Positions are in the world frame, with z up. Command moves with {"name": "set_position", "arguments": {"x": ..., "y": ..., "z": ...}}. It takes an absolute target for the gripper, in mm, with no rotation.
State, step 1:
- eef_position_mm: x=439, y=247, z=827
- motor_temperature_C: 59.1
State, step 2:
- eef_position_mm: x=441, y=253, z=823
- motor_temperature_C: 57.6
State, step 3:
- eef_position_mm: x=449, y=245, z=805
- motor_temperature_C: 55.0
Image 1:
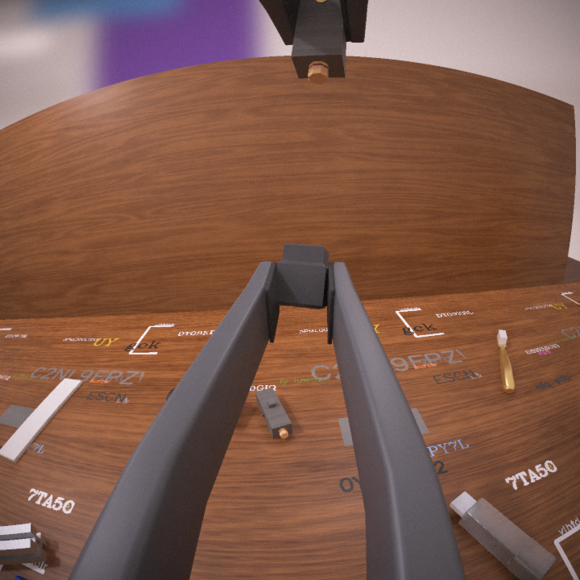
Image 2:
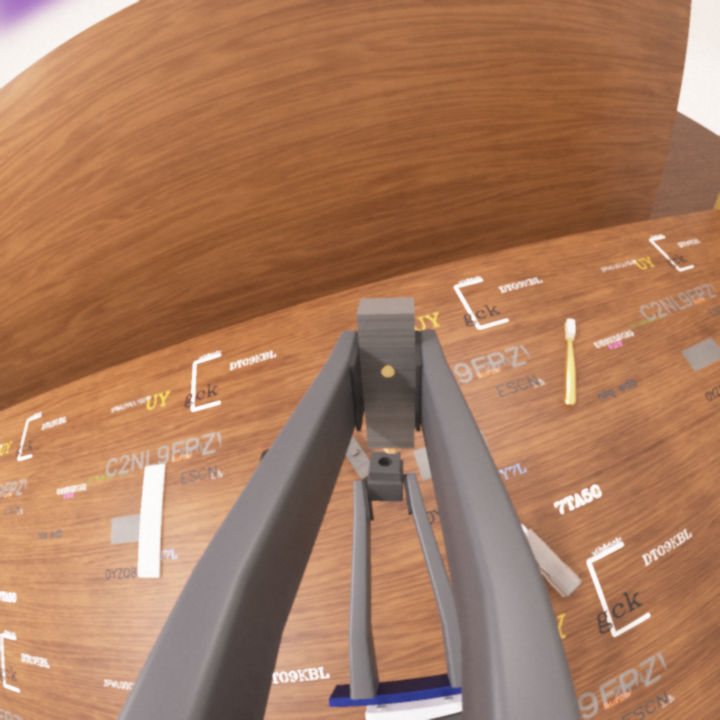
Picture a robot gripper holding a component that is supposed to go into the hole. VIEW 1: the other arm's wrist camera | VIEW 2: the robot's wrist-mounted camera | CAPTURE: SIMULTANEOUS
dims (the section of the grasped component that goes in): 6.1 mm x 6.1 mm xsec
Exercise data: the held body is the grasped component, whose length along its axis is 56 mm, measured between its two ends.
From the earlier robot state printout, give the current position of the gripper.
x=449, y=245, z=805
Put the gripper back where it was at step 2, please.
{"name": "set_position", "arguments": {"x": 441, "y": 253, "z": 823}}
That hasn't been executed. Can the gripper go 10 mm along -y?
{"name": "set_position", "arguments": {"x": 449, "y": 235, "z": 805}}
